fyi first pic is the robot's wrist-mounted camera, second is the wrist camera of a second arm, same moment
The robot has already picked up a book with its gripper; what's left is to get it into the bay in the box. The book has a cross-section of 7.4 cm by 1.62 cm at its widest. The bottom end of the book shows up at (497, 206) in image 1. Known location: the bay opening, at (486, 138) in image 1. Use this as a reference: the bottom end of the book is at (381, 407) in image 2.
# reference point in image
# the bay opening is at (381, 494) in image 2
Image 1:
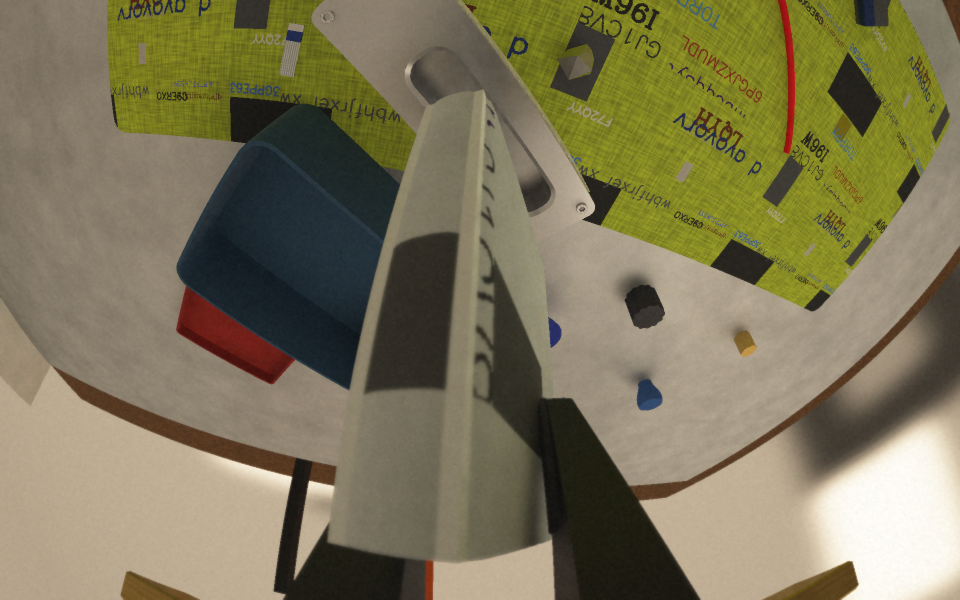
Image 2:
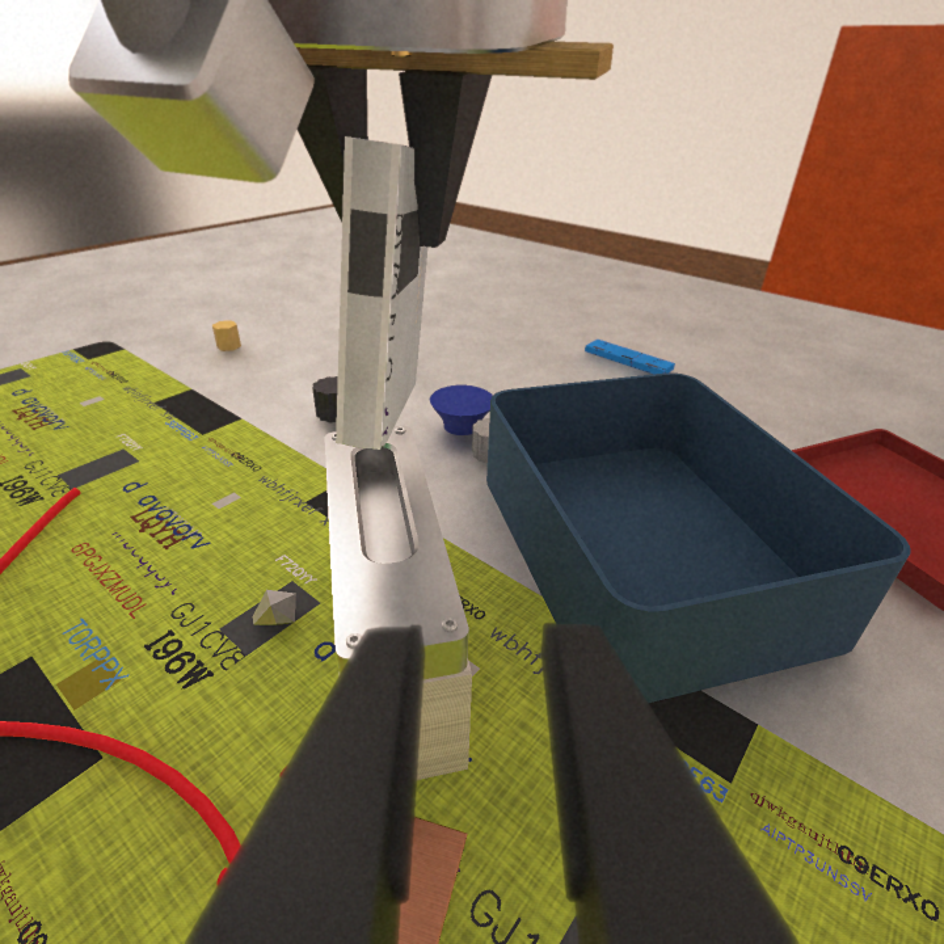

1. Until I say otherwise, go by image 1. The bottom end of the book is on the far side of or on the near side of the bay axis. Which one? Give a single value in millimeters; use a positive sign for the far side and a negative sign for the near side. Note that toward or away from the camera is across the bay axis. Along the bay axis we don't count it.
+8
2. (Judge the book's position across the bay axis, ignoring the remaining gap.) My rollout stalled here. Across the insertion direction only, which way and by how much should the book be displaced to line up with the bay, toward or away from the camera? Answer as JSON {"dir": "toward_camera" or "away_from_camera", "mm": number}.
{"dir": "toward_camera", "mm": 8}
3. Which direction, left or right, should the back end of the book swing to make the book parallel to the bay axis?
right
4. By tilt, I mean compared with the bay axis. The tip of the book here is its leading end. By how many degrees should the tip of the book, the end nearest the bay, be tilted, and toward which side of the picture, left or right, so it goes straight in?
3.3° to the left
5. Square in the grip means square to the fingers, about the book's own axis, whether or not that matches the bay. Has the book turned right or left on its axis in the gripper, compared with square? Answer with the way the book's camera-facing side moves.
left
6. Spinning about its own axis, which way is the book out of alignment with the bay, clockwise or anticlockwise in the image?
It's out clockwise.
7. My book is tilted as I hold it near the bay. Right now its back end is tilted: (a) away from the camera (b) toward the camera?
a
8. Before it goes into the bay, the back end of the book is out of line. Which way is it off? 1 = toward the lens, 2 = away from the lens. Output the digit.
2
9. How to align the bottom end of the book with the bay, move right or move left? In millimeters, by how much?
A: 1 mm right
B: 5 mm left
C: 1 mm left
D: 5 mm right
C
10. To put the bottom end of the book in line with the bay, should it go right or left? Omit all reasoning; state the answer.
left
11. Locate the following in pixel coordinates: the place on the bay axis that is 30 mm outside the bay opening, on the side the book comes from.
(489, 174)
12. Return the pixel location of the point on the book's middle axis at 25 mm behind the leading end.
(497, 272)
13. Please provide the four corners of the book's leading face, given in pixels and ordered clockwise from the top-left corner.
(420, 104), (486, 84), (546, 277), (503, 285)
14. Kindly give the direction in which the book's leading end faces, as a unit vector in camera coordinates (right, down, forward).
[0.03, -0.82, 0.57]
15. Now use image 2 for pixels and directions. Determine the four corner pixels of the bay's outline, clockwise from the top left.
(353, 446), (391, 442), (417, 555), (367, 562)
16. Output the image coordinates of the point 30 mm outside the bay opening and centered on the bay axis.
(376, 429)
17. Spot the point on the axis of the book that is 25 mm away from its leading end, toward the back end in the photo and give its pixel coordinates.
(385, 341)
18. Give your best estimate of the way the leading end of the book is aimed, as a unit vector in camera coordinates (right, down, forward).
[-0.13, 0.89, 0.44]
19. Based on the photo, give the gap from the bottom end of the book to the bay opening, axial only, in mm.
35 mm
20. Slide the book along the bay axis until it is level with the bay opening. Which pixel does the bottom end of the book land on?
(386, 482)
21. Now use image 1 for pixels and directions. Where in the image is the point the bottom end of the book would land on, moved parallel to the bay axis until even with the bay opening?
(492, 158)
